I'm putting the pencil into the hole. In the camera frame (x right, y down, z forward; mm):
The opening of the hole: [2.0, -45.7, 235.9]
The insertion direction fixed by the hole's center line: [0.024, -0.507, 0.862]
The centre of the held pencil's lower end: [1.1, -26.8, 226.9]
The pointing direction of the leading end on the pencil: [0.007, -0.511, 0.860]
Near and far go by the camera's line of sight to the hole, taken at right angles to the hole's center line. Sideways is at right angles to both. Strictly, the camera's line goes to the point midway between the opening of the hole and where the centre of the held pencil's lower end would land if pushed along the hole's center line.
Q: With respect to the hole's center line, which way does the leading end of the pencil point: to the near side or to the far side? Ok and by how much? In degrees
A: 0°

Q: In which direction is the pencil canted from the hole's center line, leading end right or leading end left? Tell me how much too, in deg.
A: Left, 1°

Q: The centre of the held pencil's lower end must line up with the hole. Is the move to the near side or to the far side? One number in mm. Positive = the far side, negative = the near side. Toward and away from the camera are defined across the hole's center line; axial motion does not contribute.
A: -12
